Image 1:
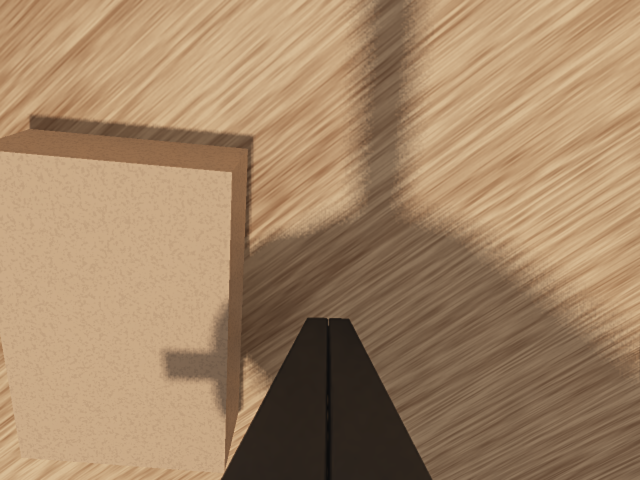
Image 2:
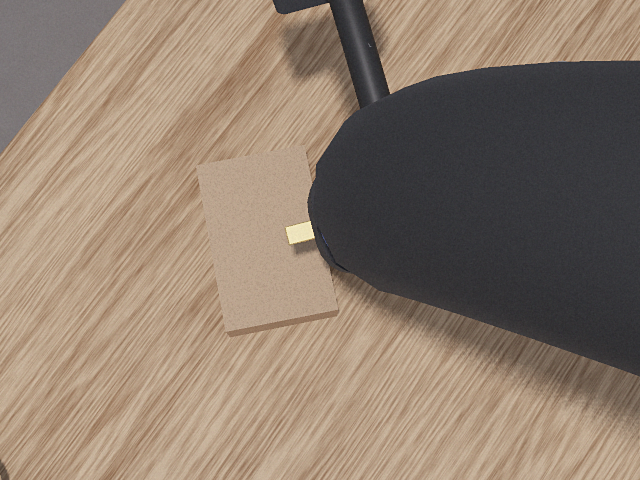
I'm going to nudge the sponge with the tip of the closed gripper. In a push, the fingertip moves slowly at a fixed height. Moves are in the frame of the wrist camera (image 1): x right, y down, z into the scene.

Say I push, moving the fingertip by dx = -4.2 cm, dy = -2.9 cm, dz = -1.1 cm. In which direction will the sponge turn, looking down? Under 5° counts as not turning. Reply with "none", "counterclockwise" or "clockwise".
counterclockwise
